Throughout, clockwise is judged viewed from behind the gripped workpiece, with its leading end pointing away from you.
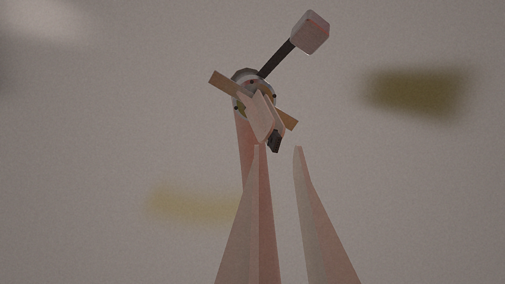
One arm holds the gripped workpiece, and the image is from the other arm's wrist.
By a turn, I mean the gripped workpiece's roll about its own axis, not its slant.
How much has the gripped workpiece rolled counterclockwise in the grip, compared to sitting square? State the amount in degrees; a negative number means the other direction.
-17.8
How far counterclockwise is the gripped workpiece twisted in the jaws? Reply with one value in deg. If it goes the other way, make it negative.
-17.8
